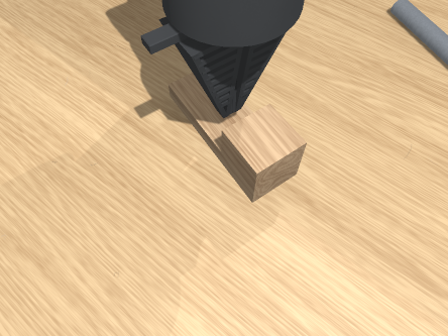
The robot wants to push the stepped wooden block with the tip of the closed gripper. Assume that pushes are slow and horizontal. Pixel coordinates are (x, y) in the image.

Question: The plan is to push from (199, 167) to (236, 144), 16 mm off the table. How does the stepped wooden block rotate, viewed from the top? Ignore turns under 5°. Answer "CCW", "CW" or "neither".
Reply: CCW
